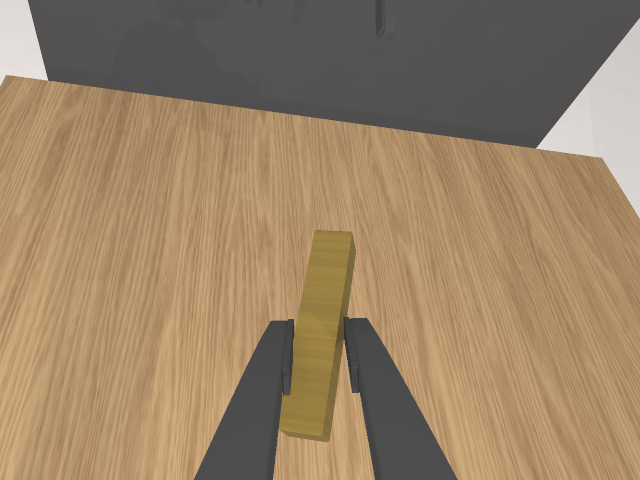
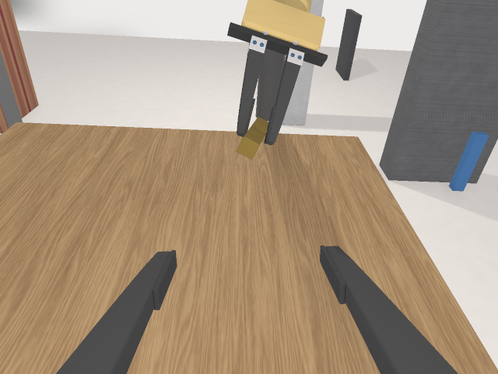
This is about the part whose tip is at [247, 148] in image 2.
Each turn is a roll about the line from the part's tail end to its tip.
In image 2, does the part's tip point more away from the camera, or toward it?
toward

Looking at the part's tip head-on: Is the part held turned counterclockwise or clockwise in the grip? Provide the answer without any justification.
clockwise

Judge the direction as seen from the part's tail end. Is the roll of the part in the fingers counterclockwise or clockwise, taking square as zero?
counterclockwise
